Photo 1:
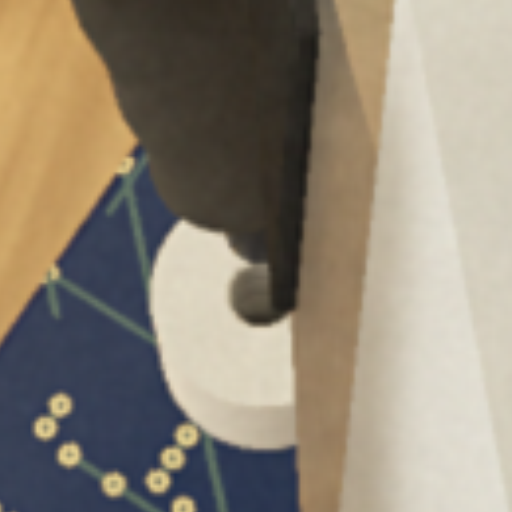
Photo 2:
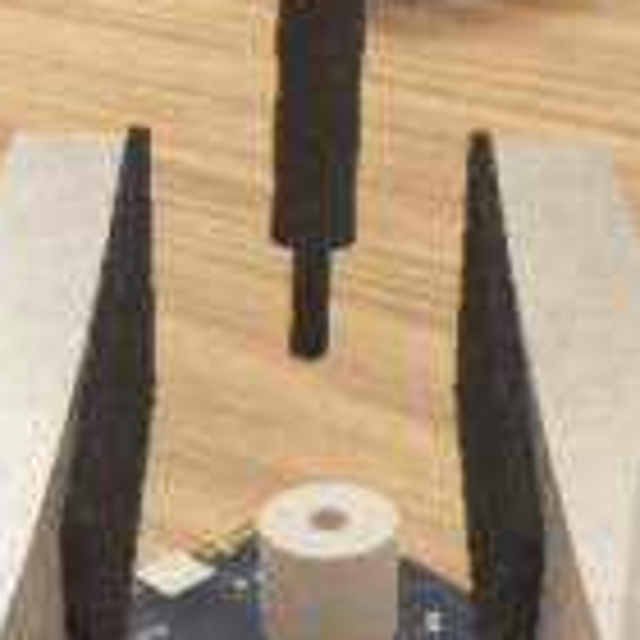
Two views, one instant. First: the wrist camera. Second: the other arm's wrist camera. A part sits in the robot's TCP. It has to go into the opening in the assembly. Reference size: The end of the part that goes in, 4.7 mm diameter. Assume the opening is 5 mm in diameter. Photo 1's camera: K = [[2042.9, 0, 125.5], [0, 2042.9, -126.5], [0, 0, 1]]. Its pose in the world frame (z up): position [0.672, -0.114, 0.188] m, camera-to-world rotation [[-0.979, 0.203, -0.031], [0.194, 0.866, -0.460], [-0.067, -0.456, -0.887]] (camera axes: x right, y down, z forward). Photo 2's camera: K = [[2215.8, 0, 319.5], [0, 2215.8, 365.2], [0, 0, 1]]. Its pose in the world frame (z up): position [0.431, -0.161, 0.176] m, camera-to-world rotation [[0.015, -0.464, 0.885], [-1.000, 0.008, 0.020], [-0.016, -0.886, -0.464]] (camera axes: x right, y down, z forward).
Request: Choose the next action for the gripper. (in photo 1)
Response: Tilt the part's top 6° right, pivoting on its tip. Shift the part 2.1 mm to the far side. Then guide it straight in.
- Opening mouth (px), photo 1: [261, 294]
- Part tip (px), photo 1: [260, 231]
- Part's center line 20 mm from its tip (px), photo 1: [220, 118]
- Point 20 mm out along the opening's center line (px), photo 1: [259, 213]
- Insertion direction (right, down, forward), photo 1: [0.07, 0.46, 0.89]
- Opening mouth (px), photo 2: [328, 519]
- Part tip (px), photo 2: [308, 353]
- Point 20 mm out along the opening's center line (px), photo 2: [325, 375]
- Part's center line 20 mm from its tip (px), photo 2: [314, 191]
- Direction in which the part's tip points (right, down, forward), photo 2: [-0.04, 0.93, 0.37]
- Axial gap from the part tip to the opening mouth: 22.8 mm
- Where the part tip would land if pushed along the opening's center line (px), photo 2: [311, 518]
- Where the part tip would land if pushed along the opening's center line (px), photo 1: [263, 321]

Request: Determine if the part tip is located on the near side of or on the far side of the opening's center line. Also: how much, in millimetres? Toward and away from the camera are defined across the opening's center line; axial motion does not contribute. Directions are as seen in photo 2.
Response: Far side, 0.4 mm

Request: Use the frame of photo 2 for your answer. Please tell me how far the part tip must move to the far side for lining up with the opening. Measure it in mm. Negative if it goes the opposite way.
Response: -0.4
